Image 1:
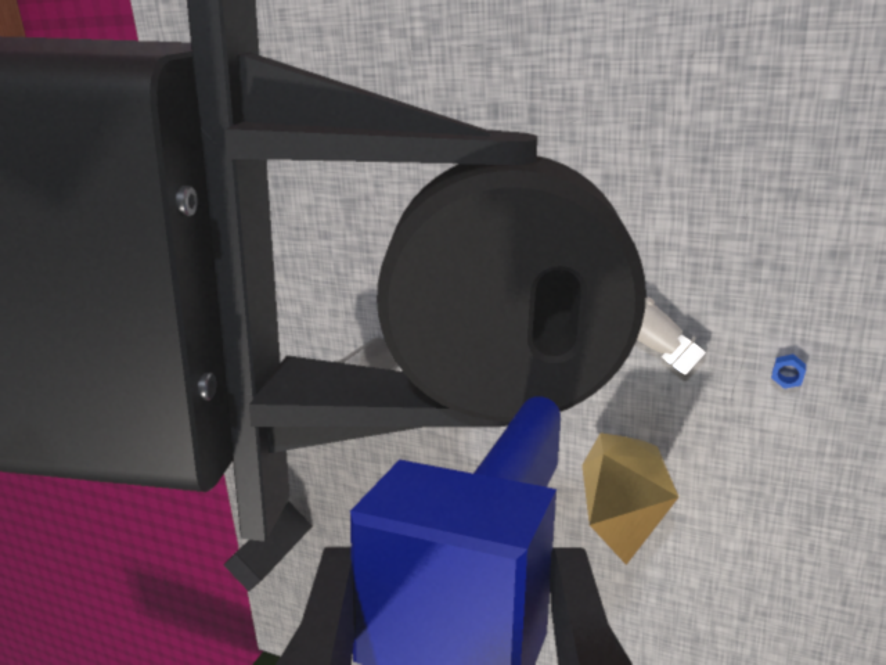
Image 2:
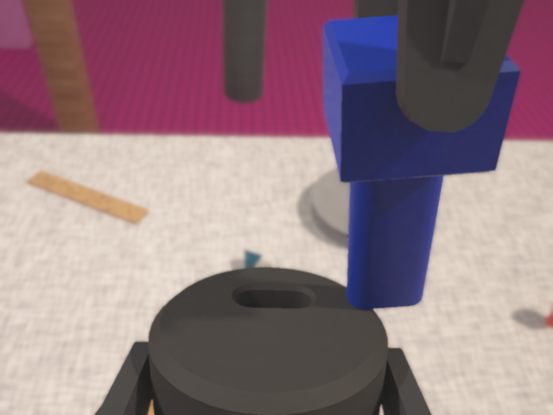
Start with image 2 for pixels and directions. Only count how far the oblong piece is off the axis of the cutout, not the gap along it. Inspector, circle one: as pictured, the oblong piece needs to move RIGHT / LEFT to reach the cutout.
Left
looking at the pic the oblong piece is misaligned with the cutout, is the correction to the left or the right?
to the left
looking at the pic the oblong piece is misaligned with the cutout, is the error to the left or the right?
to the right
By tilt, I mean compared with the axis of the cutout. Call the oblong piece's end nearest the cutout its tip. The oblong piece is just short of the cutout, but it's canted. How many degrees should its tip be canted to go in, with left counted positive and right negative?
+3.1°
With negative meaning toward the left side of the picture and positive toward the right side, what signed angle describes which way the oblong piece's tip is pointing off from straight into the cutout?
+3.1°
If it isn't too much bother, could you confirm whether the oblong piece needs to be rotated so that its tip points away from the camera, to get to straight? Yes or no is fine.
No
